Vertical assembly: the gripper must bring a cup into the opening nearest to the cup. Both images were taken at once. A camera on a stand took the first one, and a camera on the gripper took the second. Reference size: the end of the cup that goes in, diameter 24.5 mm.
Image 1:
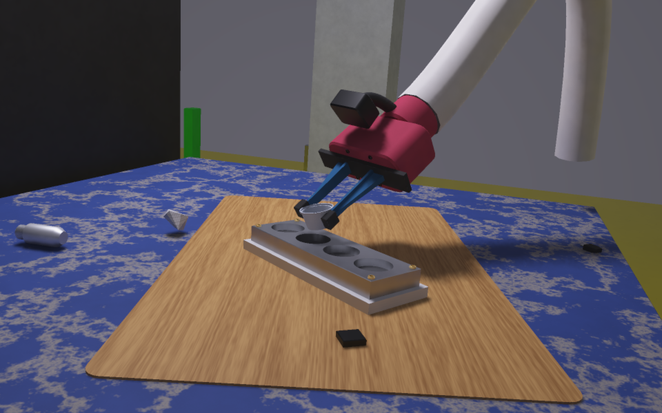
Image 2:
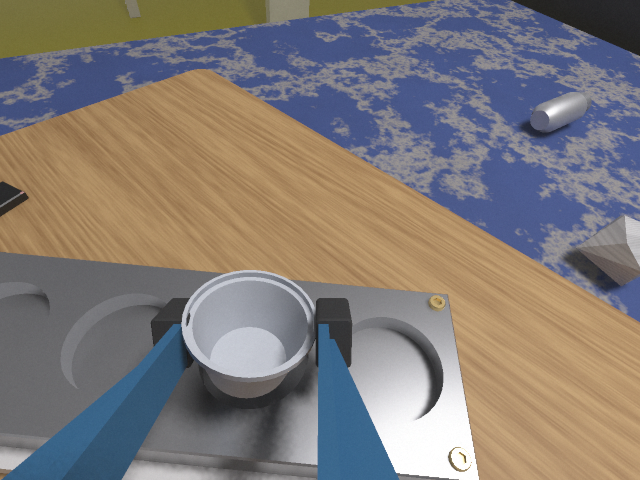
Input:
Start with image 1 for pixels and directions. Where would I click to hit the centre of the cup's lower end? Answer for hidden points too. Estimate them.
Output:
(319, 226)
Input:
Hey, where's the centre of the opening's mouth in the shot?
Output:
(313, 238)
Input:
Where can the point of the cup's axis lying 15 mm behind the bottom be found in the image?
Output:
(317, 212)
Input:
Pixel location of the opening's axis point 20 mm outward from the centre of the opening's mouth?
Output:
(314, 220)
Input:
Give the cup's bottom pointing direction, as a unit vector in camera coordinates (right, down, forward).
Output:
[0.14, 0.95, 0.27]
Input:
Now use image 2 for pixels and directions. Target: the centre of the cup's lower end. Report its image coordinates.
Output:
(248, 359)
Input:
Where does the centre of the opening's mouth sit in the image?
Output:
(254, 352)
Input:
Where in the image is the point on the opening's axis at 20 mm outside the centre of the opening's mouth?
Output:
(249, 323)
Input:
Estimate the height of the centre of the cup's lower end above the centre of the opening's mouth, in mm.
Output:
12
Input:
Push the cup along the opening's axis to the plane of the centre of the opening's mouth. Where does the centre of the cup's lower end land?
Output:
(252, 374)
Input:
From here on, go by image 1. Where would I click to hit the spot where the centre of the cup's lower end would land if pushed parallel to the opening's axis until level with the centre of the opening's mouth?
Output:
(318, 237)
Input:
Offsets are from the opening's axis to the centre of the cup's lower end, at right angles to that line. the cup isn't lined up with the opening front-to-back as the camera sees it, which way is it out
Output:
back, away from the camera
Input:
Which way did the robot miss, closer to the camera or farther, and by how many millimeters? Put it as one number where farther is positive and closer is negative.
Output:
+5 mm
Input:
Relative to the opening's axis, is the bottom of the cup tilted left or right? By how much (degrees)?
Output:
12 degrees right
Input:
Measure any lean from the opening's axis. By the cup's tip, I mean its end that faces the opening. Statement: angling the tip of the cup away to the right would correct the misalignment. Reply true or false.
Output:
false
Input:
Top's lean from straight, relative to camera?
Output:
2° toward the camera.
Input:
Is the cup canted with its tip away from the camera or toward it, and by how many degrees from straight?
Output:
Tip away from the camera, 2°
